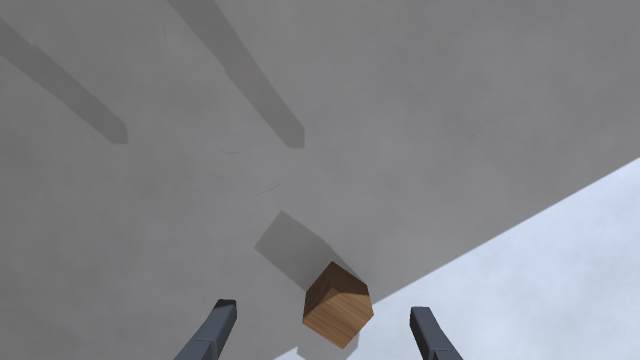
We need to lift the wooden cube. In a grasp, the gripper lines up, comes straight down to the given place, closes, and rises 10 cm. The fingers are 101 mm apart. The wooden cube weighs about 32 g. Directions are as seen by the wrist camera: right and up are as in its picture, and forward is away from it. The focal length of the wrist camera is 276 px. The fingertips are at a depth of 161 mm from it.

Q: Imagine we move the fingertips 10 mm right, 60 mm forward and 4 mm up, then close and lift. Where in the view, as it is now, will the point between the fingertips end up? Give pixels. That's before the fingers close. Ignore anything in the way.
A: (334, 272)

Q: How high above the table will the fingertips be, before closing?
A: 13 mm

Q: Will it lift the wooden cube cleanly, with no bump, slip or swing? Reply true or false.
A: false
